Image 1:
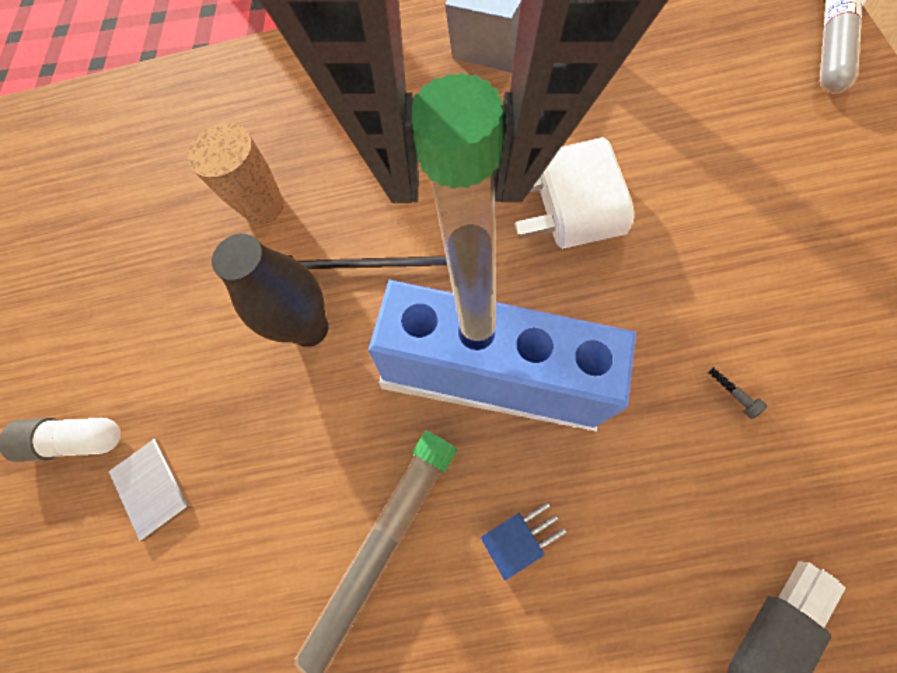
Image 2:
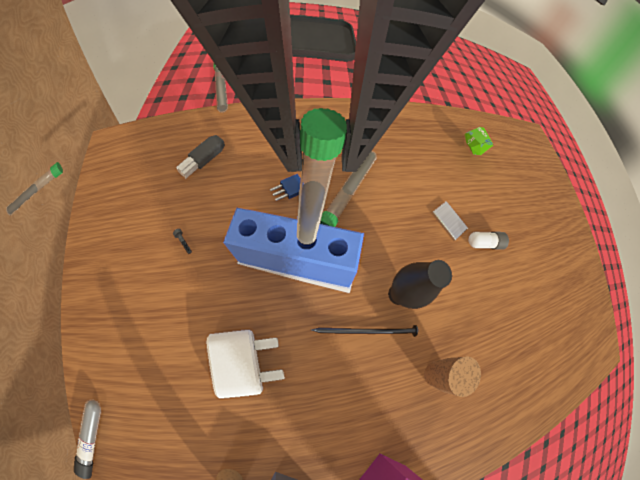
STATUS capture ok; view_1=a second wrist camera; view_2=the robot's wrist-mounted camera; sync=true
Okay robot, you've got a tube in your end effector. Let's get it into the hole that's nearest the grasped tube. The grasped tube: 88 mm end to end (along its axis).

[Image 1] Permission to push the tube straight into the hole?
No. Swing the tube's back end 5.5° right, pivoting on its tip. Then slide it straight in.
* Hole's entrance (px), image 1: [476, 332]
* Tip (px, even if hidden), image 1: [478, 324]
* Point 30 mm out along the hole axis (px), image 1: [482, 295]
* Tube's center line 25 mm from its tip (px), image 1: [474, 289]
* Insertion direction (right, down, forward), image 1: [0.00, 0.33, 0.94]
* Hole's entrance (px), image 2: [306, 240]
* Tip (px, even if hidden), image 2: [306, 235]
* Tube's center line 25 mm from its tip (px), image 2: [309, 215]
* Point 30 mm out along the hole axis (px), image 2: [304, 217]
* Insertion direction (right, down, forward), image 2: [0.00, 0.38, 0.92]
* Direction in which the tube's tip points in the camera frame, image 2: [-0.10, 0.36, 0.93]
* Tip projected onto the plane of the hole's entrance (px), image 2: [306, 240]
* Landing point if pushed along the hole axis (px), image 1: [476, 332]
